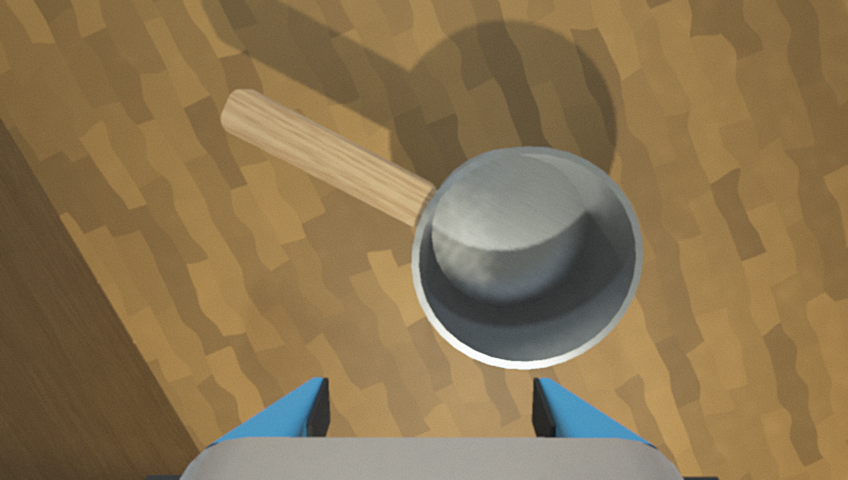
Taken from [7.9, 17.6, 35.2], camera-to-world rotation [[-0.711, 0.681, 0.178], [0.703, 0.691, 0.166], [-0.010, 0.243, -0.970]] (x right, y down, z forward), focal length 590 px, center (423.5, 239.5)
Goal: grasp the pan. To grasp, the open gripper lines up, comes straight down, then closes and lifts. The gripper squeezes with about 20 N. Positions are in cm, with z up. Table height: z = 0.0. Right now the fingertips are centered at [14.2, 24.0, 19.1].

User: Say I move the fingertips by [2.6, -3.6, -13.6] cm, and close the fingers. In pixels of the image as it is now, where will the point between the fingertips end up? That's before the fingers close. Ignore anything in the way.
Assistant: [346, 254]

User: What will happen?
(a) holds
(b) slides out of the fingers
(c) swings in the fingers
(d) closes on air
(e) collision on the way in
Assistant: e

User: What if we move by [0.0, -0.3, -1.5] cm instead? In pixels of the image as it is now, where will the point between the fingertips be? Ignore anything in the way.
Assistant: [423, 368]

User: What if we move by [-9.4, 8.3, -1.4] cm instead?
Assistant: [821, 358]

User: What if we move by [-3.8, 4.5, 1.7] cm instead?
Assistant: [644, 448]

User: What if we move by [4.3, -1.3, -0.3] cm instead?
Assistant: [304, 453]
